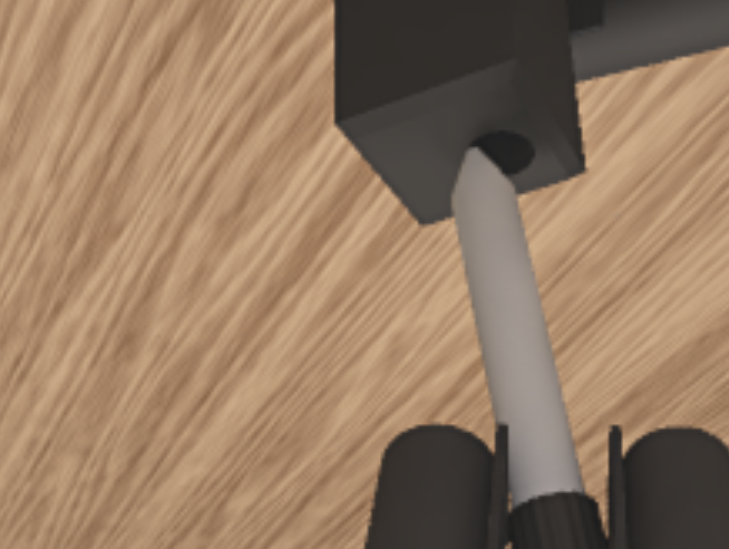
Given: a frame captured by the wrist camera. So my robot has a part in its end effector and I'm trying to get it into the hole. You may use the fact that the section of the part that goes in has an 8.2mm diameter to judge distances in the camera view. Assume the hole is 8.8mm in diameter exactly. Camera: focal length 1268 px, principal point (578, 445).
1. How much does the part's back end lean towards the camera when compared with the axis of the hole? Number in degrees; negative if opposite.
1.4

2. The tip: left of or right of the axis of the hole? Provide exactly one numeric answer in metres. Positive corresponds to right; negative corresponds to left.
-0.0034

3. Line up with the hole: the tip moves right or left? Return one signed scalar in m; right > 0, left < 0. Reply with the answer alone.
0.0034
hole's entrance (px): (500, 154)
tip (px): (473, 153)
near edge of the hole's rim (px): (499, 131)
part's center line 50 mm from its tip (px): (547, 494)
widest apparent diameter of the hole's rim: 68 px
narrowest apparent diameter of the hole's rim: 46 px
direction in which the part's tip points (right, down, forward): [-0.20, -0.86, 0.47]
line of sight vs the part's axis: 48.1°
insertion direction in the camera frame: [-0.09, -0.88, 0.46]

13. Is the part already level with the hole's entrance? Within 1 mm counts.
yes
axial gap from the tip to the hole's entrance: 0.0004 m
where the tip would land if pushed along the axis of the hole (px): (473, 150)
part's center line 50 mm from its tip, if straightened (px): (498, 505)
